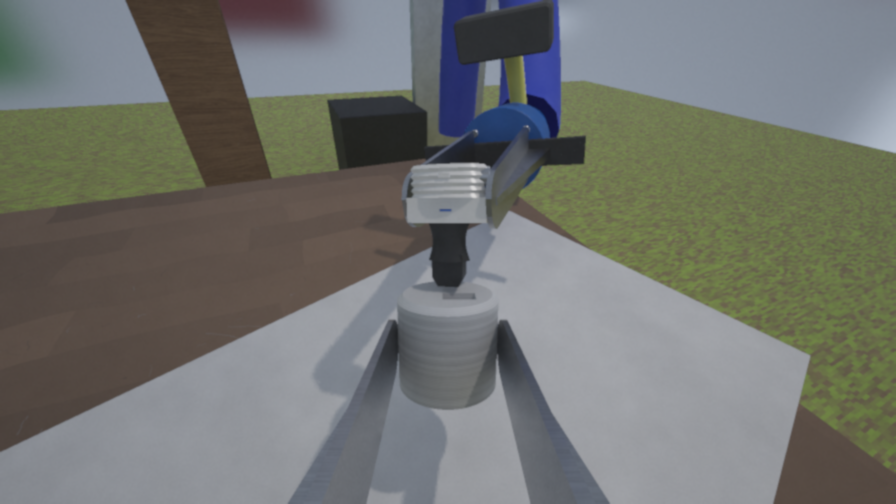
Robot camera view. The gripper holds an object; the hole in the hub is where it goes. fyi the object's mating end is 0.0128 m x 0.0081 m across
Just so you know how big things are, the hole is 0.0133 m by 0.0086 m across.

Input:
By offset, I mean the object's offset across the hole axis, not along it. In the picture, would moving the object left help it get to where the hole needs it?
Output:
No

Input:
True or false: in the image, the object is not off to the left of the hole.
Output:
False

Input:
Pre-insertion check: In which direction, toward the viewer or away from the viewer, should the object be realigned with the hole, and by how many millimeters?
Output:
Toward the viewer, 6.2 mm
